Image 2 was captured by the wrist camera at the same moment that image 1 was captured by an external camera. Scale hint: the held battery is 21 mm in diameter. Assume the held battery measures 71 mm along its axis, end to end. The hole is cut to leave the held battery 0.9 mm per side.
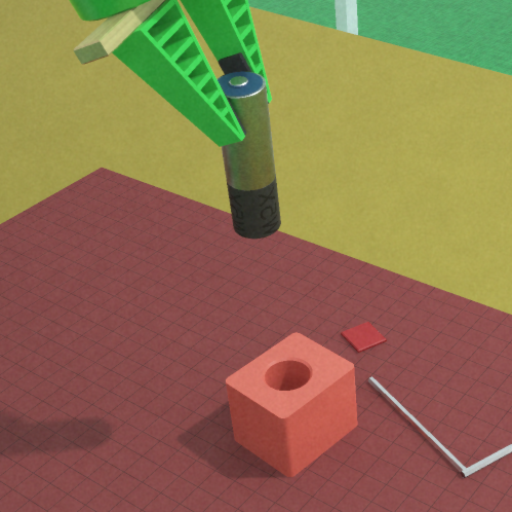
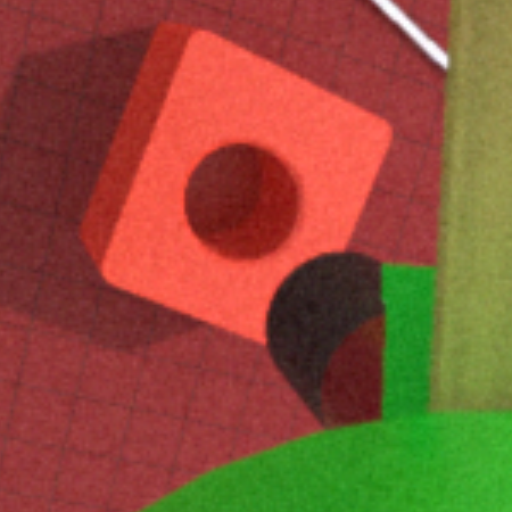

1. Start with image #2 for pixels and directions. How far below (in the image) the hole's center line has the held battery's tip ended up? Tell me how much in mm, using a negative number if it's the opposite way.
2.2
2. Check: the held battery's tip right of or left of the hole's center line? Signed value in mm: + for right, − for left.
-5.6
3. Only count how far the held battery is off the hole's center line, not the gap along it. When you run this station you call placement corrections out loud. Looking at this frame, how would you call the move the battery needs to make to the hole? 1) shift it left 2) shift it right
2
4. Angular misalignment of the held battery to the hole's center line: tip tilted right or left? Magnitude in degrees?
left, 2°
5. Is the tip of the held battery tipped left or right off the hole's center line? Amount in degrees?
left, 2°
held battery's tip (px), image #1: [257, 224]
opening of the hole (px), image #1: [287, 373]
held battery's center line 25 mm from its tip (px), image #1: [251, 177]
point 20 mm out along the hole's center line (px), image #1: [283, 341]
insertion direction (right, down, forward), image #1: [0.04, 0.82, 0.57]
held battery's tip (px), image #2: [337, 324]
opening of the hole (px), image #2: [243, 204]
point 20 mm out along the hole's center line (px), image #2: [266, 222]
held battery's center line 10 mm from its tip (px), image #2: [360, 348]
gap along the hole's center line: 87.1 mm
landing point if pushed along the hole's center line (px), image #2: [215, 217]
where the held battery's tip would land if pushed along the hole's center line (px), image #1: [275, 374]
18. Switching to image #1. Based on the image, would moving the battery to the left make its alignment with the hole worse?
Yes
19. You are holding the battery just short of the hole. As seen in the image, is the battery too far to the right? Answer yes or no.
No
